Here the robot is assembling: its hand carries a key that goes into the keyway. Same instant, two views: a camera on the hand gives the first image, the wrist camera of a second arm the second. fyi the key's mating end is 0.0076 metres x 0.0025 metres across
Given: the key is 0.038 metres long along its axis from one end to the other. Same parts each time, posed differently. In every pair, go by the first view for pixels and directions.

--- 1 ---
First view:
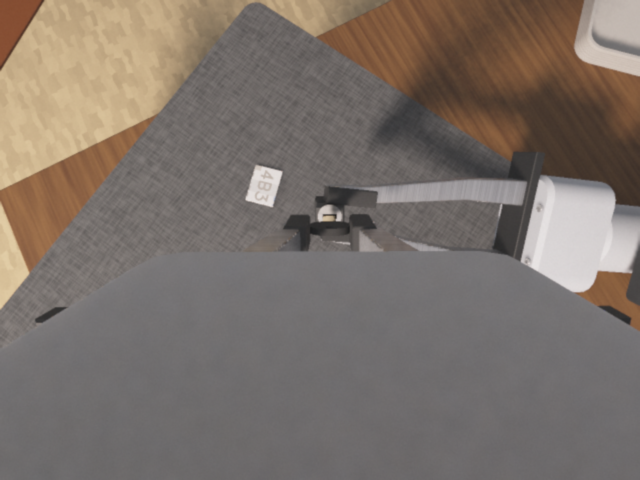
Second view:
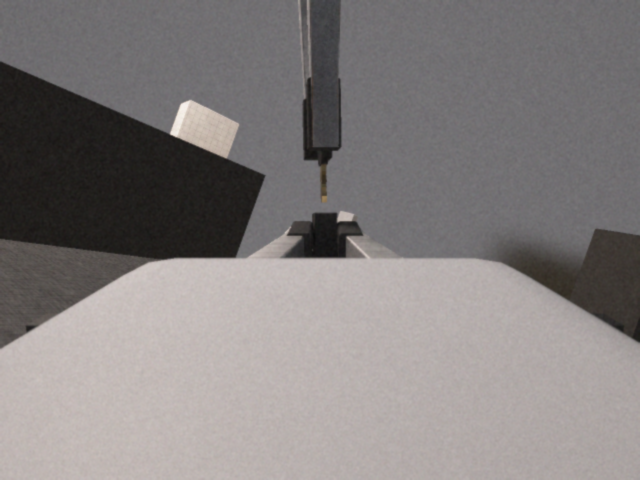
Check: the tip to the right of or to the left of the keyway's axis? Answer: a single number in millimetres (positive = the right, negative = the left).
0.0
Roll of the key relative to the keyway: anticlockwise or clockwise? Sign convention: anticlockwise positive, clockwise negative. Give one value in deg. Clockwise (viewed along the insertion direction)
0.0
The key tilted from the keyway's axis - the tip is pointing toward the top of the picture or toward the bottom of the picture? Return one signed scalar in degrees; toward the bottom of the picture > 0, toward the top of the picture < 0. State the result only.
0.0
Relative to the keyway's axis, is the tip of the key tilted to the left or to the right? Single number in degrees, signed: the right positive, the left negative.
0.0
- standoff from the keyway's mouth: 5.0 mm

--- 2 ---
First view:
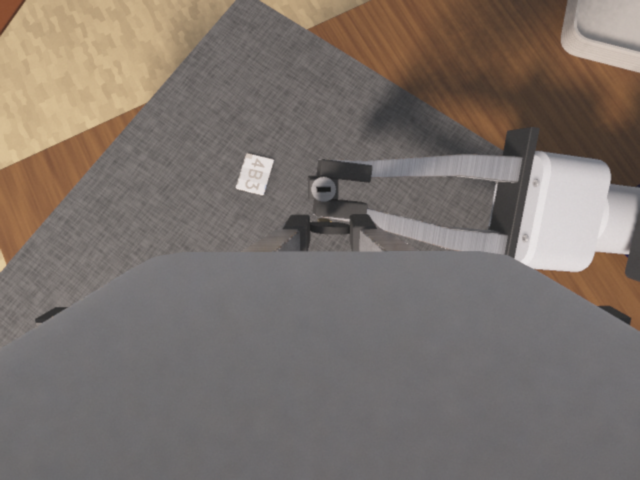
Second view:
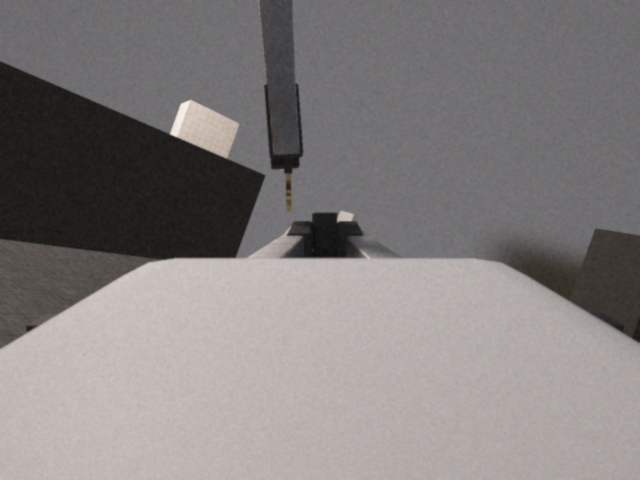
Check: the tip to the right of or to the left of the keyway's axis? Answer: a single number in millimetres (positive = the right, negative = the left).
-0.1
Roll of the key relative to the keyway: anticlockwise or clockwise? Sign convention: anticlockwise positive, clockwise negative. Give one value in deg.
-3.7
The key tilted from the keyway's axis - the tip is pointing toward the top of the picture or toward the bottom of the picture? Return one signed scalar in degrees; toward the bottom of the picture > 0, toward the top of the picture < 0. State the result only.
0.0
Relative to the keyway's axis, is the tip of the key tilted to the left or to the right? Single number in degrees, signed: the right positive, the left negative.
-5.6
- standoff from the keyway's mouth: 1.0 mm

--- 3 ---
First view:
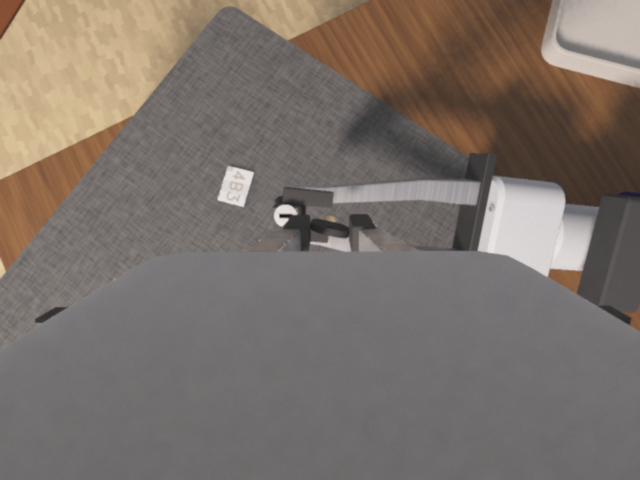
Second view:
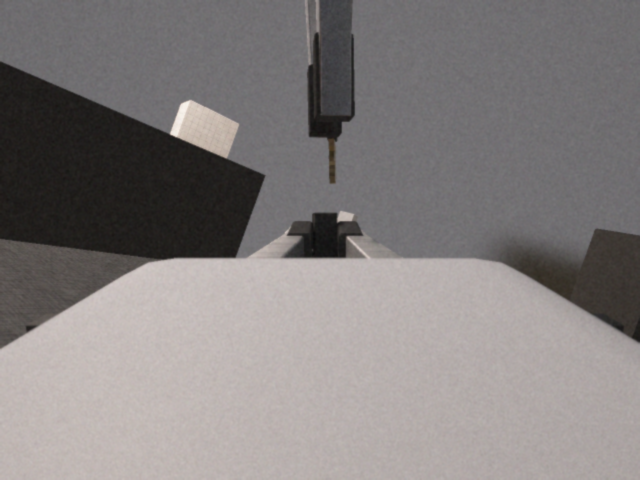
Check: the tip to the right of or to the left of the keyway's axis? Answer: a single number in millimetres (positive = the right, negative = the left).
26.4
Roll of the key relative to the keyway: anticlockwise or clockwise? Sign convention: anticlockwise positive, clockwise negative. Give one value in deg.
-13.6
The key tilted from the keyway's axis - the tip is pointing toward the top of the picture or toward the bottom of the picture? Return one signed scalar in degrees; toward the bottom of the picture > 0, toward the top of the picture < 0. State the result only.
0.0
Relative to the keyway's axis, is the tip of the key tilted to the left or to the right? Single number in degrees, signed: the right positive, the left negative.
0.0
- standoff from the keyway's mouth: 11.9 mm

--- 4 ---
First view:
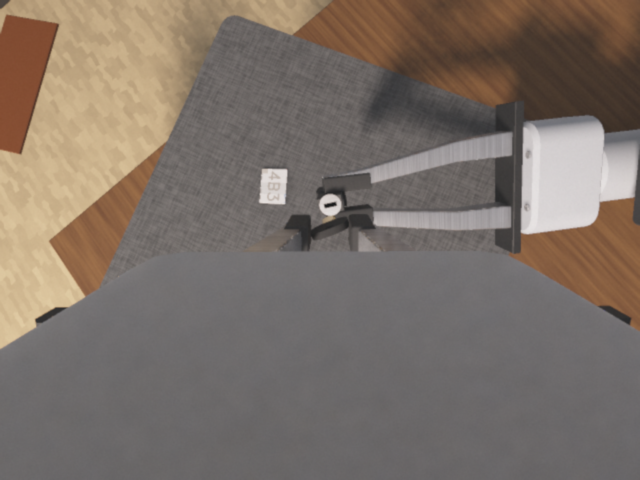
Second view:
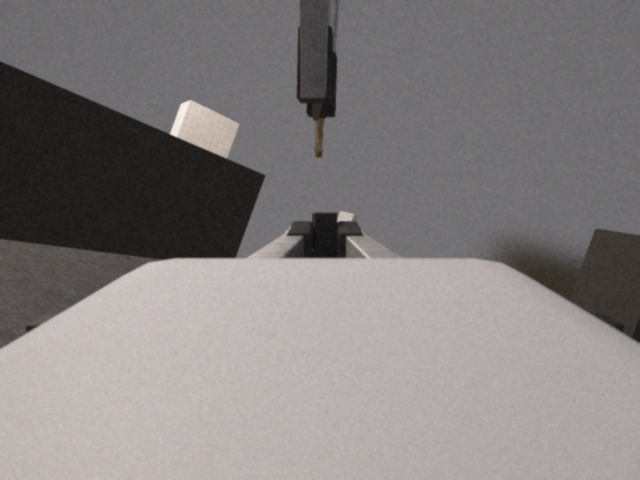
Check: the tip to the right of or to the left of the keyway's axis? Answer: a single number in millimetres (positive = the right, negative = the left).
0.7
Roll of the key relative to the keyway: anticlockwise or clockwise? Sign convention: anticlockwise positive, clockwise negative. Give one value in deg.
8.3
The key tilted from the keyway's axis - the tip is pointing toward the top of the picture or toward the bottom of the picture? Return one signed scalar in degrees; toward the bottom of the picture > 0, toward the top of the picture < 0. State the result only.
3.0
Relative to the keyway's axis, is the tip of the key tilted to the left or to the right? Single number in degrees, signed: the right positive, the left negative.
-2.2
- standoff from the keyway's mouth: 27.0 mm

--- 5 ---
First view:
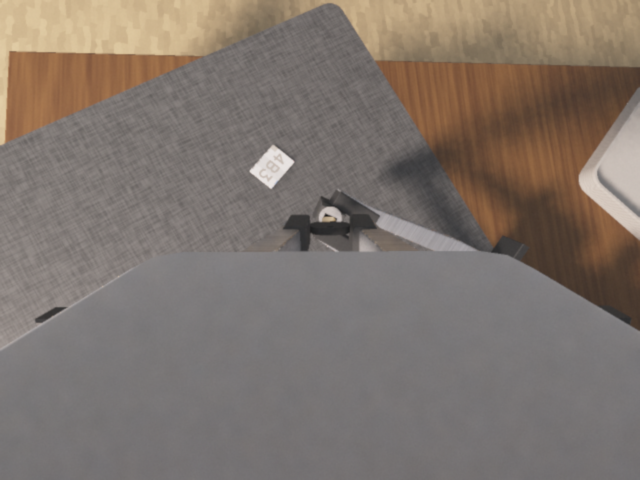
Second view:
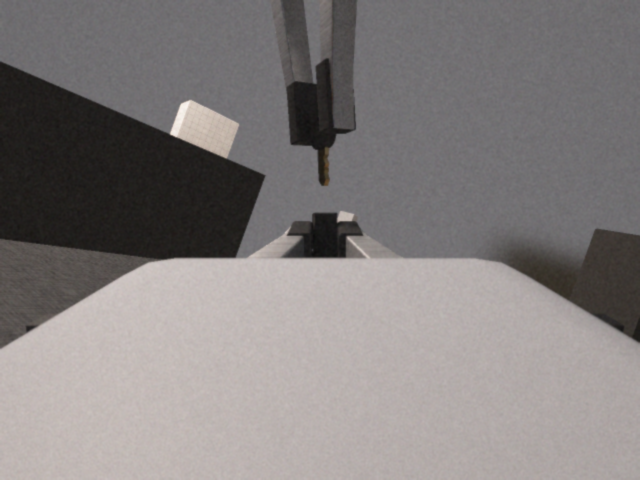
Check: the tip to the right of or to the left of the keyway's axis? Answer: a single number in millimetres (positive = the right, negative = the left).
-1.0
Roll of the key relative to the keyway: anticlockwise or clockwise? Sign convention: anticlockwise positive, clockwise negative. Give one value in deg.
25.0
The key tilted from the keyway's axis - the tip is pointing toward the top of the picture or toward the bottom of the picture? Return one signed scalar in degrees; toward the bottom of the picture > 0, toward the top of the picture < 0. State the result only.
-1.2
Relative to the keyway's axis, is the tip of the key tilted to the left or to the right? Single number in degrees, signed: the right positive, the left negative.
0.3
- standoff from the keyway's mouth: 13.4 mm

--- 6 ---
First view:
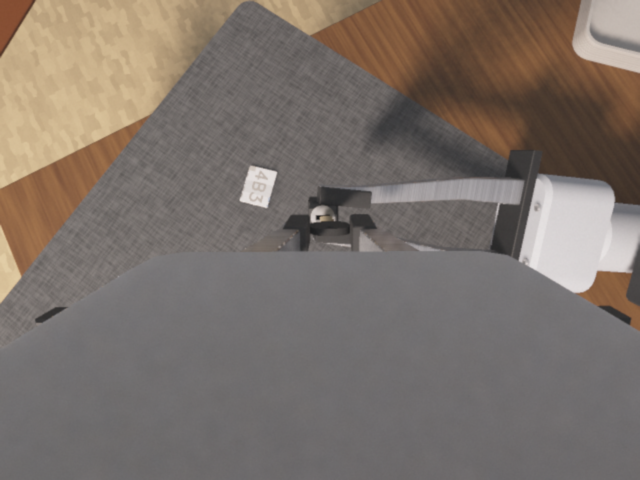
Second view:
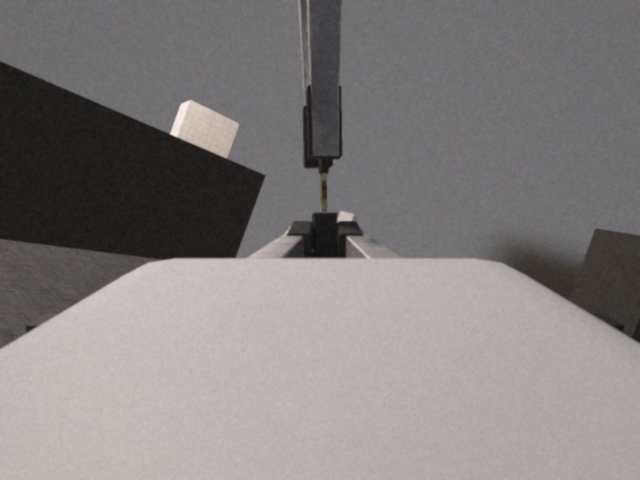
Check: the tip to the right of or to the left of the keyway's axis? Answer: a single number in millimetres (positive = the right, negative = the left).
2.1
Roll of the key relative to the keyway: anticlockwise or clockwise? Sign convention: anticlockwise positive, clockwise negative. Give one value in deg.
-0.4
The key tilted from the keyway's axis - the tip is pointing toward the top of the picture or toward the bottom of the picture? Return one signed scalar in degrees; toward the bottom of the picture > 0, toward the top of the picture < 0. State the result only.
-0.1
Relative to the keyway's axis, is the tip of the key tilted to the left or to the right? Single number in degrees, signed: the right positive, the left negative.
-3.8
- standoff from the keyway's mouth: 0.5 mm
